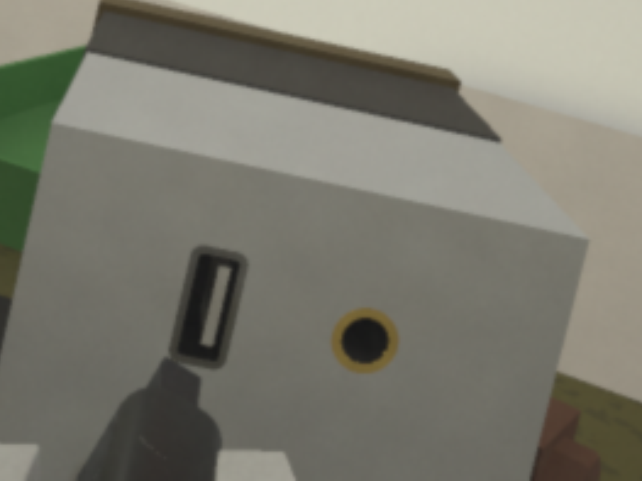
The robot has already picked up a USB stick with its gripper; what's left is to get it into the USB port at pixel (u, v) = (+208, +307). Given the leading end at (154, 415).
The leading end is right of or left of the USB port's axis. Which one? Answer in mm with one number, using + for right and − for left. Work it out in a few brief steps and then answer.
Leading end at (154, 415), USB port at (208, 307)
Gap along the axis ≈ 17.7 mm
Pushed straight in, it lands at (160, 339)
Its miss has a component of 46.9 px left
Scale that way ≈ 8.5 px/mm
Offset = 46.9 / 8.5 = 5.5 mm
=> -5.5
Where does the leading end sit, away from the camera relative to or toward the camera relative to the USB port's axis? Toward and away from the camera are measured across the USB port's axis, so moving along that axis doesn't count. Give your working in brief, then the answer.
Leading end at (154, 415), USB port at (208, 307)
Gap along the axis ≈ 17.7 mm
Pushed straight in, it lands at (160, 339)
Its miss has a component of 32.7 px away from the camera
Scale that way ≈ 8.29 px/mm
Offset = 32.7 / 8.29 = 3.9 mm
=> Away
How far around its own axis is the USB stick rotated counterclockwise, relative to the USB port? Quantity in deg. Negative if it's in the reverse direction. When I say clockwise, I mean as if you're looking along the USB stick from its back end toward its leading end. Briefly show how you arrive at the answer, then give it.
Across its leading end, its midline runs from (135, 403) to (173, 426)
Matched to the USB port, that would run from (132, 410) to (175, 420)
So it's rolled about 18° clockwise
=> -18
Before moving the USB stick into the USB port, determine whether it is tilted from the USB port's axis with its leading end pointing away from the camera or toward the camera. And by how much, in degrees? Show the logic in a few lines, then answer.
Leading end at (154, 415)
10 mm back along its center line: (144, 464)
If it were straight, that would be at (150, 469)
The difference has a component of 4.3 px toward the camera
At about 10.29 px/mm, that's 4.3 / 10.29 = 0.4 mm
Its back end leans asin(0.4 / 10) = 2° that way, so its leading end points away from the camera
=> Away, 2°
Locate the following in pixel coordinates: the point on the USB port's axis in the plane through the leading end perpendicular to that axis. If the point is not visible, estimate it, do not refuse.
(209, 379)
